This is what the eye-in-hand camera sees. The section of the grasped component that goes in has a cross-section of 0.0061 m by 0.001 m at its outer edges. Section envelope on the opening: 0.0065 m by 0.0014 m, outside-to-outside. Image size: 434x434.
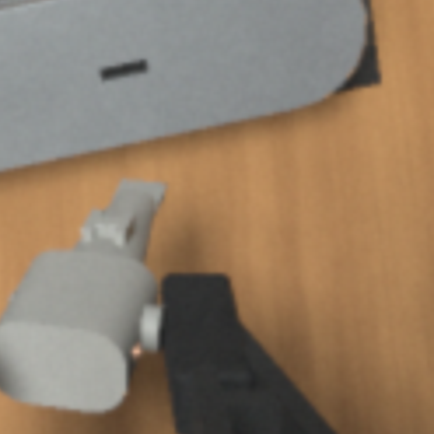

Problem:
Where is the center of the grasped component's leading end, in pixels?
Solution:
(144, 184)
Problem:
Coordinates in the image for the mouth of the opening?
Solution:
(124, 70)
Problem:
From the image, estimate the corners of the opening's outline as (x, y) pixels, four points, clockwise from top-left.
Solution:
(101, 70), (145, 61), (147, 70), (103, 79)
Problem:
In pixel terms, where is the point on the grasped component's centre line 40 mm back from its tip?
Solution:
(66, 345)
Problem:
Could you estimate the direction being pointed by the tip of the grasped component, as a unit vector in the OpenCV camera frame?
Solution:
[0.27, -0.48, 0.83]
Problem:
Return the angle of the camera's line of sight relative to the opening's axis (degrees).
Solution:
18°
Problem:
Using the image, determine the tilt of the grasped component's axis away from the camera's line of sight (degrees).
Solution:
29°
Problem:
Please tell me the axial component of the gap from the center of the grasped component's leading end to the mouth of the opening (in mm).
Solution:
29.0 mm
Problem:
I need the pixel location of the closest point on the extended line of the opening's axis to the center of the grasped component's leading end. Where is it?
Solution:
(134, 139)
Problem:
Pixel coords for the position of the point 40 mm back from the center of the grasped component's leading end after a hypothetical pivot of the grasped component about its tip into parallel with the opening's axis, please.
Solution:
(166, 322)
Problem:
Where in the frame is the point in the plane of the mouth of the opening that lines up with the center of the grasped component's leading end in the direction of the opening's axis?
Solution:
(133, 111)
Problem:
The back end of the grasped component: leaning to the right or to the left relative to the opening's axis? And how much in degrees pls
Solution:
Left, 16°
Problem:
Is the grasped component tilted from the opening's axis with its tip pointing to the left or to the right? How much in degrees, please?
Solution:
Right, 16°
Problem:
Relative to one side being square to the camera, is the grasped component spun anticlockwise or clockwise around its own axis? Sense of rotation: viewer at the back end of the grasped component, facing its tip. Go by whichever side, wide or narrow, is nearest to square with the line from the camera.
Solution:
Anticlockwise
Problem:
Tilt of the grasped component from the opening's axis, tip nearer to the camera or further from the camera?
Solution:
Nearer
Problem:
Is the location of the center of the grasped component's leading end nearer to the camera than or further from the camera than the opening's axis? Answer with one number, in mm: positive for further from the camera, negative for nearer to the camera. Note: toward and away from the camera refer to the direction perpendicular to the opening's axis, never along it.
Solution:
6.5
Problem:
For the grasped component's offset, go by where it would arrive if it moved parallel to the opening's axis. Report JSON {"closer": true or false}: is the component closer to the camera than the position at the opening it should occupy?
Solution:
{"closer": false}
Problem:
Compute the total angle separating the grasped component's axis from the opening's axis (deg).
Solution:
16°
